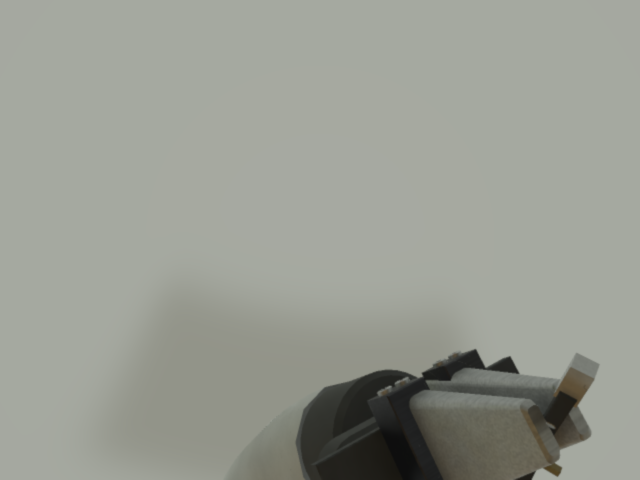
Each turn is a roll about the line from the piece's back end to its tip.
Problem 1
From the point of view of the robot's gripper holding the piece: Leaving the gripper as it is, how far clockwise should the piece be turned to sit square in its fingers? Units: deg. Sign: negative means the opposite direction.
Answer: -23
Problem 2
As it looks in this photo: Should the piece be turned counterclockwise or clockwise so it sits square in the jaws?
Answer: Clockwise
